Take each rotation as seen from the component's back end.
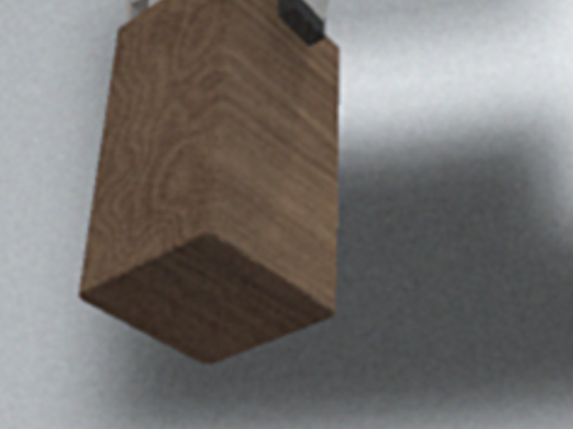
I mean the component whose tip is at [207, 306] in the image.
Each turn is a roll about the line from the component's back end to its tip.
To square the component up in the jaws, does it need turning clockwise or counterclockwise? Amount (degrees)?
counterclockwise, 4°
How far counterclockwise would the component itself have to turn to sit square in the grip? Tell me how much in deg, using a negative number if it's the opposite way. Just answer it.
+4
